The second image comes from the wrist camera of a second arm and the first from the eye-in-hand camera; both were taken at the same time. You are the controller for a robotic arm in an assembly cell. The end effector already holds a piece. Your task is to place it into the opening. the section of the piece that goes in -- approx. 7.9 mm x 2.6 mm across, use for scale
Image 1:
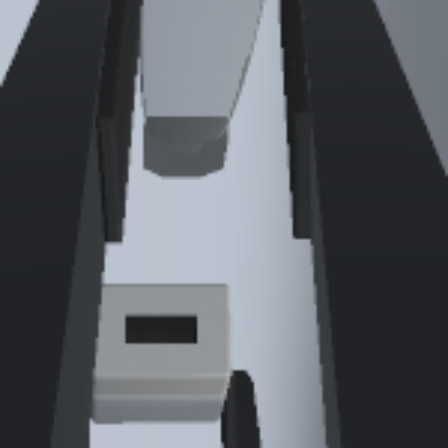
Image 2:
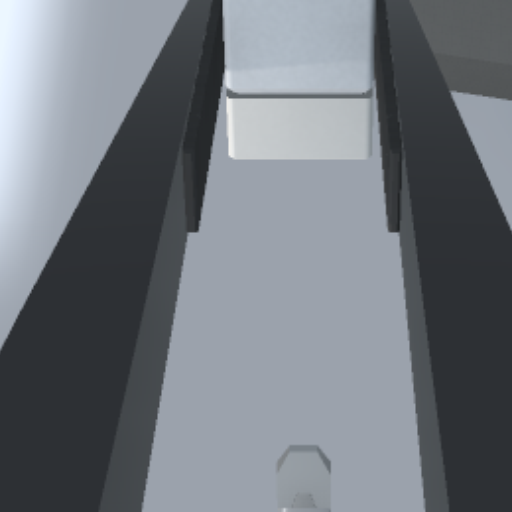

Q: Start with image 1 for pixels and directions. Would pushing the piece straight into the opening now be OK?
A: Yes. It's lined up and straight, so slide it straight in.

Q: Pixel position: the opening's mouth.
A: (161, 329)

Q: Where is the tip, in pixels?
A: (181, 171)

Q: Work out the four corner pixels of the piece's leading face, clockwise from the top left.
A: (161, 164), (201, 165), (201, 177), (161, 177)

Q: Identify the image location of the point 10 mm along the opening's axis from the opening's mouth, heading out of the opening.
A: (164, 304)

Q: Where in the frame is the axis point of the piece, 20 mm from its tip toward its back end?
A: (191, 88)

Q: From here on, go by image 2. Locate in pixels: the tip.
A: (303, 448)

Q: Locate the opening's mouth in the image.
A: (301, 134)

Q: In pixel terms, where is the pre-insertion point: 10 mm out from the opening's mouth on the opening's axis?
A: (301, 200)

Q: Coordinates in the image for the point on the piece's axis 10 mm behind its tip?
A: (303, 497)

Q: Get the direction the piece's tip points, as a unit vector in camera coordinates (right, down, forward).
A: [0.00, -0.89, -0.45]

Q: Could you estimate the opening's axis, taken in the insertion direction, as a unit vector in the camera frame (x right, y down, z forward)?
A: [0.00, -0.89, -0.45]

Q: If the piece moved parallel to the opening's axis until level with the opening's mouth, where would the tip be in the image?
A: (300, 134)

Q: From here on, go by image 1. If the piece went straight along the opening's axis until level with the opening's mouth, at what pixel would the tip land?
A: (162, 329)
